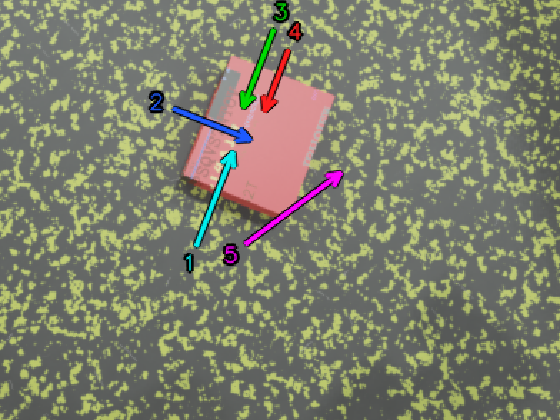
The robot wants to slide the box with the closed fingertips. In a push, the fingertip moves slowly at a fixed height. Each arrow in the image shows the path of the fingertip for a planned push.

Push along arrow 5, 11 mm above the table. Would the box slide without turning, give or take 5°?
No
